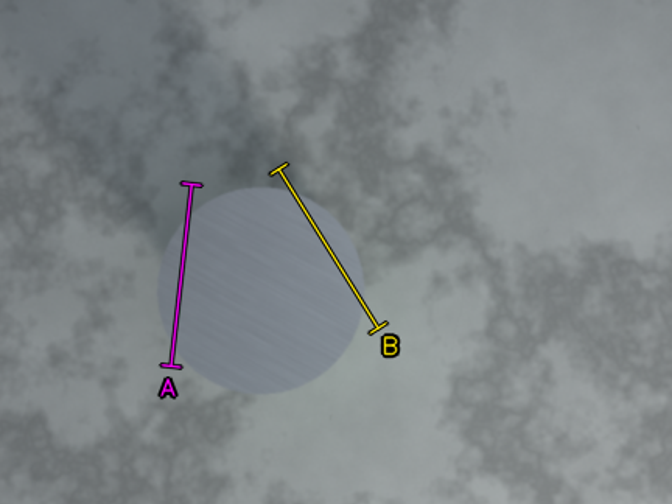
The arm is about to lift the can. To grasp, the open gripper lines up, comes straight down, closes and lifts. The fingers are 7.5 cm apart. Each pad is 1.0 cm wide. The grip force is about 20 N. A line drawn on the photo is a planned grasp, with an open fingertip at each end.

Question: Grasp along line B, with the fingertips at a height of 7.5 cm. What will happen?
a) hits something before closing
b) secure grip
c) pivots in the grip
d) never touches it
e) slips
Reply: e
